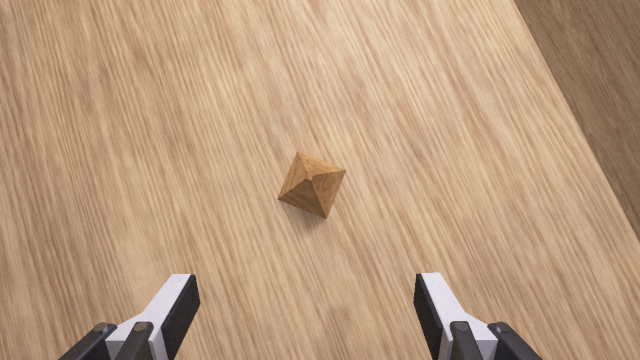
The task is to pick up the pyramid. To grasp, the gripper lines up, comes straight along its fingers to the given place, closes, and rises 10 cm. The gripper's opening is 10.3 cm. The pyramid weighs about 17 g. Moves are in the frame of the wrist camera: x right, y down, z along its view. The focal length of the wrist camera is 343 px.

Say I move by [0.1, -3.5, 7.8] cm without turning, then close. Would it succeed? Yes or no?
No
